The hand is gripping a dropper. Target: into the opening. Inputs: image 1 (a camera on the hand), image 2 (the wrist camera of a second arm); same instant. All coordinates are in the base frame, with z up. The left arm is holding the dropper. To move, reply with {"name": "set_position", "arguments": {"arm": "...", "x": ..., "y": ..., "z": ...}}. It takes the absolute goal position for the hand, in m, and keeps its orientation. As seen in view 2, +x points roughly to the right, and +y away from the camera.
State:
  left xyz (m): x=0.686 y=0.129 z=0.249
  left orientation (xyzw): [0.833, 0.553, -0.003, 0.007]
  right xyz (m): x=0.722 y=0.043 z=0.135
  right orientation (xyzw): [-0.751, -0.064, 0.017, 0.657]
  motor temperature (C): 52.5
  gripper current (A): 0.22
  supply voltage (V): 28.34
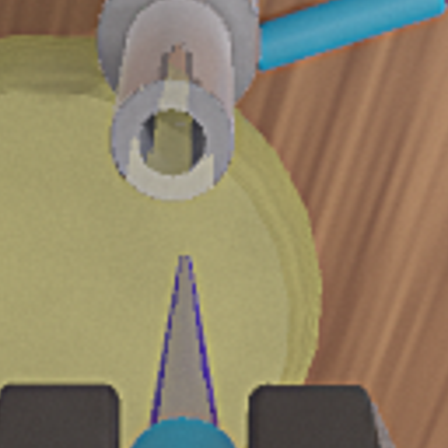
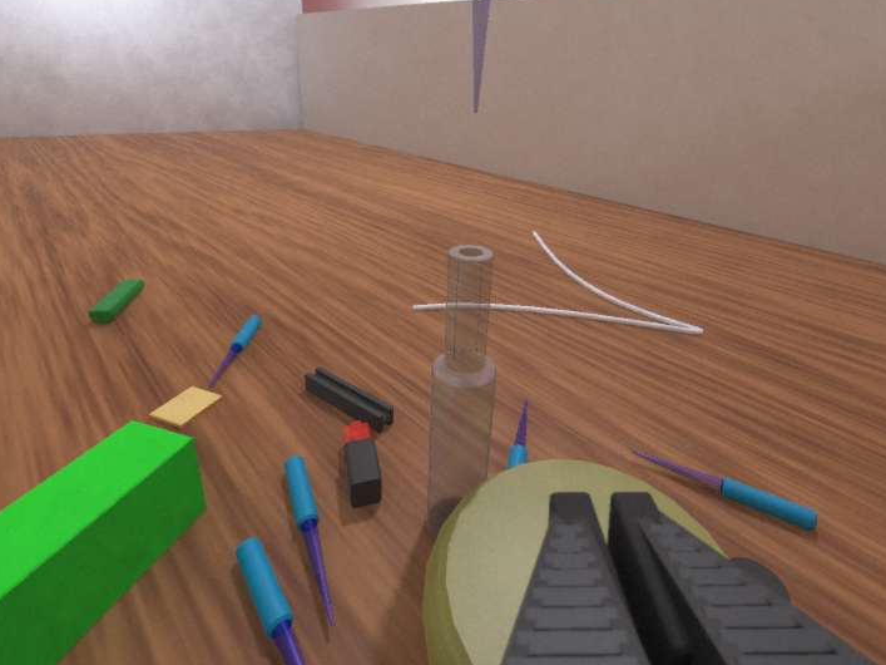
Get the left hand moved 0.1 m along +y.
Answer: {"name": "set_position", "arguments": {"arm": "left", "x": 0.686, "y": 0.229, "z": 0.249}}
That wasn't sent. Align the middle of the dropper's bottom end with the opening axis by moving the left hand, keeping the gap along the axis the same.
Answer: {"name": "set_position", "arguments": {"arm": "left", "x": 0.688, "y": 0.126, "z": 0.249}}
